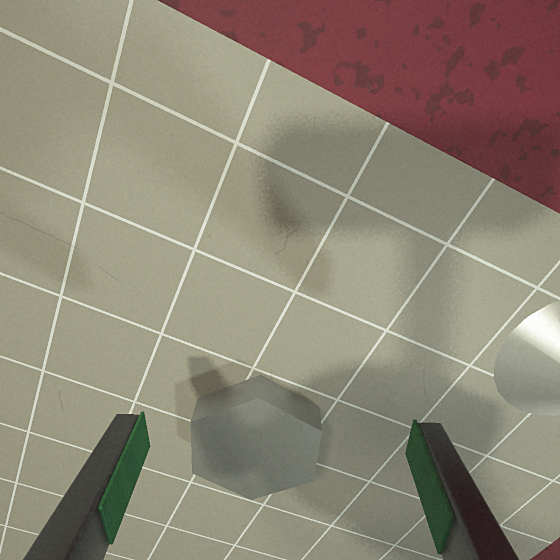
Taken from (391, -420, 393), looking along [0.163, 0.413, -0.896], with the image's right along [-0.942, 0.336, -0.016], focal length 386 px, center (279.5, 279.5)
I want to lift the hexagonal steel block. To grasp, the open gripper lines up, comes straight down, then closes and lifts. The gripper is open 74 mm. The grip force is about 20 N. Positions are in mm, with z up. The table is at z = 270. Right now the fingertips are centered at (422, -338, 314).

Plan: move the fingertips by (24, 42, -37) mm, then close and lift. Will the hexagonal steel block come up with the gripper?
Yes.
